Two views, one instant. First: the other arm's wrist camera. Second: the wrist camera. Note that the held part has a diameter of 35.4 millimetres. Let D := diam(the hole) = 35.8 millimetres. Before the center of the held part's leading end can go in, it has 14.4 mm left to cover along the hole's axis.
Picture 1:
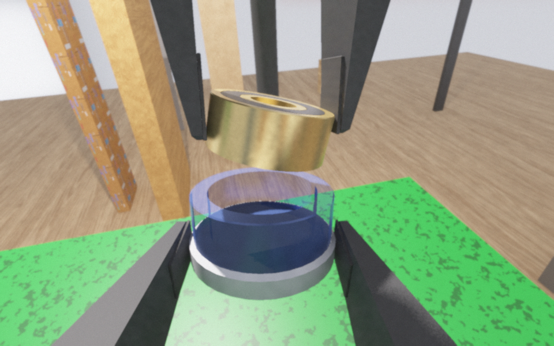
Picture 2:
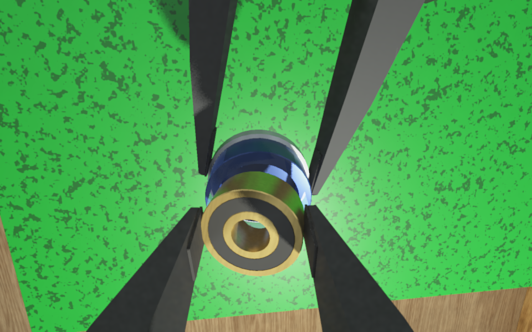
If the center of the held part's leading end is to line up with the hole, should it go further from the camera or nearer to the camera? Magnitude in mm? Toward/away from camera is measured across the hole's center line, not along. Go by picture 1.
3.5 mm further
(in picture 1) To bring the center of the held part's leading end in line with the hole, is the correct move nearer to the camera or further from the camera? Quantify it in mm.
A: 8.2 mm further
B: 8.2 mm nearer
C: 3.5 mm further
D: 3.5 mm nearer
C
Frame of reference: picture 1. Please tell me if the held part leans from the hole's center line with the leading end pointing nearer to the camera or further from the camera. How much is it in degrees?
1° further
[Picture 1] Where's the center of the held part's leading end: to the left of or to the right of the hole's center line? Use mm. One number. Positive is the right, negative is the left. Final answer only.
0.8
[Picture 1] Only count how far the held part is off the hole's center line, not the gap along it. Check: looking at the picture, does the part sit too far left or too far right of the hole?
Too far right
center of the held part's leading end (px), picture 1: (264, 149)
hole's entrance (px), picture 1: (262, 189)
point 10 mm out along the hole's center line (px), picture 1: (262, 159)
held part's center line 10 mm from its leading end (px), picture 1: (271, 116)
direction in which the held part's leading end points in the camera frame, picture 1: [-0.19, 0.92, 0.34]
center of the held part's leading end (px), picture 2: (257, 213)
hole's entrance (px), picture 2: (258, 200)
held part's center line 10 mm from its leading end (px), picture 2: (252, 229)
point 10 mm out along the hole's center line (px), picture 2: (258, 214)
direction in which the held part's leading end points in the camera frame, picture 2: [0.16, -0.39, 0.91]
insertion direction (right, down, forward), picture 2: [-0.02, -0.45, 0.90]
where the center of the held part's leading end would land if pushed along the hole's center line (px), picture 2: (258, 193)
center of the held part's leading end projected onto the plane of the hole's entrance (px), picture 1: (265, 193)
